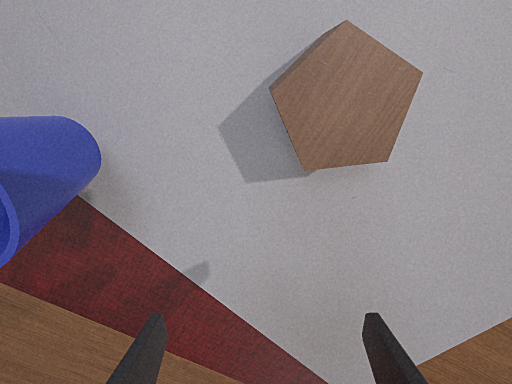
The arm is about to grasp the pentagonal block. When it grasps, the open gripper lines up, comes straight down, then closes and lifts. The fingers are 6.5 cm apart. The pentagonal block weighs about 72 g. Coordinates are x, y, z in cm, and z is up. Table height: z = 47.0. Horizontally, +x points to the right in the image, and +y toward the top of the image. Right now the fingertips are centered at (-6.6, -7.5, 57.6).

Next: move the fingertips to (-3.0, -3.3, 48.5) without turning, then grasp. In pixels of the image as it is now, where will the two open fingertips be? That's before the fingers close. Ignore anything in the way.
(269, 140) and (383, 137)

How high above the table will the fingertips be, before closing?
1.5 cm

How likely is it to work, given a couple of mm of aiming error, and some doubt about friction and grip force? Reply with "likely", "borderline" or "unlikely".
likely

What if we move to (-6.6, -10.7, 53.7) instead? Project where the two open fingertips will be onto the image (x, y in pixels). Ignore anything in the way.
(198, 306) and (326, 305)

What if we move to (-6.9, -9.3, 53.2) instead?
(192, 278) and (321, 276)

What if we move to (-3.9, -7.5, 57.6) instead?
(249, 326) and (449, 325)

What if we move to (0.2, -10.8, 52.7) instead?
(327, 295) and (449, 294)

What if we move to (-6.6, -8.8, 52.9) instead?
(198, 265) and (326, 264)

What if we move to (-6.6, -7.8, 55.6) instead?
(182, 288) and (344, 287)

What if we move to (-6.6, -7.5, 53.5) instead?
(193, 251) and (332, 249)

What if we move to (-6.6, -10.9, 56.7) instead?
(183, 367) and (342, 367)
